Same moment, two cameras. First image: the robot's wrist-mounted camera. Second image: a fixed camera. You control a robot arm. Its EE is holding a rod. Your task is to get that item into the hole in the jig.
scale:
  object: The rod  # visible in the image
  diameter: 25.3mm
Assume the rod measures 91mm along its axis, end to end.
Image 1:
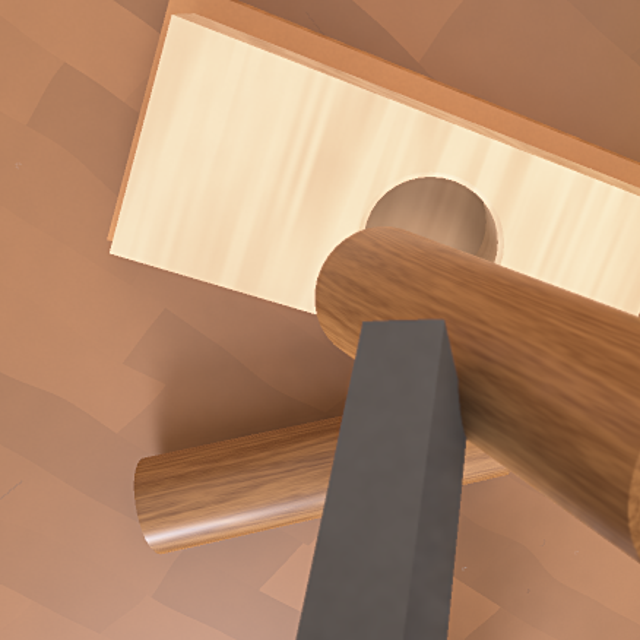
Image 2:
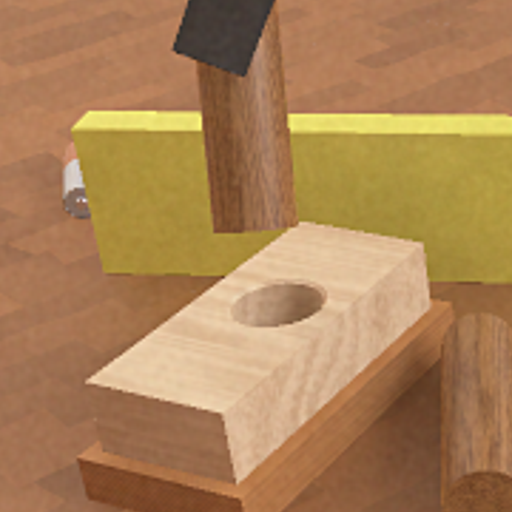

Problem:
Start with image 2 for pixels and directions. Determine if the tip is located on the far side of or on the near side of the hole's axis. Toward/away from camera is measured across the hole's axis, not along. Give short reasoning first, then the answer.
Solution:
Image 2: tip at (256, 228), hole at (277, 302)
Image 1: tip at (382, 294), hole at (432, 244)
Let g be the gap along the axis, d the offset away from image 2's camera, and s the offset to the right in image 2
s ≈ -2.4 mm
In image 2 it looks 22.9 mm out along the axis: 0.88 g + 0.47 d = 22.9
In image 1 it looks -11.3 mm across the axis (right is positive): 1.0 d + 0.09 s = -11.3
Solving: g = 31.9 mm, d = -11.1 mm
Answer: Near side

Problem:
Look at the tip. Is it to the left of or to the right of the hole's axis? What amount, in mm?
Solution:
2.4 mm left

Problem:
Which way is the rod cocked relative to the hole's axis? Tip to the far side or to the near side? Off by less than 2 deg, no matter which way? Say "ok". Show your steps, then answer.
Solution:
If it were straight, the rod would be seen about 65° from end-on
It's seen about 86° from end-on
Its back end leans 86 - 65 = 21° to the far side, so its tip points to the near side
Answer: Near side
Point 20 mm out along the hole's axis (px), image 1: (439, 268)
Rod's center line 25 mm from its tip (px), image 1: (442, 326)
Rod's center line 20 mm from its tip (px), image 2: (249, 162)
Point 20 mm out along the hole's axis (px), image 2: (267, 246)
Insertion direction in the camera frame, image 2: [0.04, 0.86, 0.51]
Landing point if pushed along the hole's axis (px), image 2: (272, 320)
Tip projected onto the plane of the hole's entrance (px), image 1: (379, 251)

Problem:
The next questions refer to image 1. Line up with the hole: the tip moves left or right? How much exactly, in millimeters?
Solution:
11.4 mm right
